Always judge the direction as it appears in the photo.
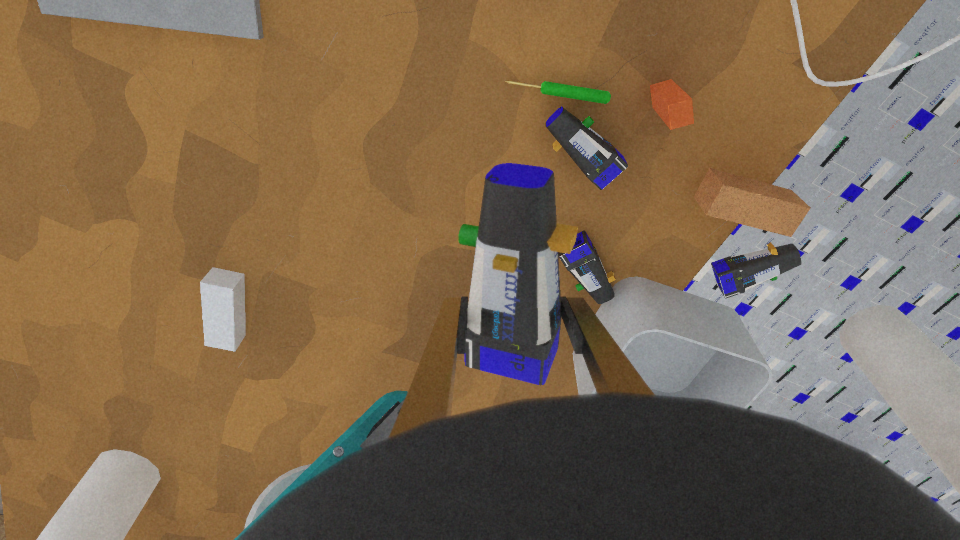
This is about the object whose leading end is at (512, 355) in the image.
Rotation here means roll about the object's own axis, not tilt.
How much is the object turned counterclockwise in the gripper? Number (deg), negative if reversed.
-20
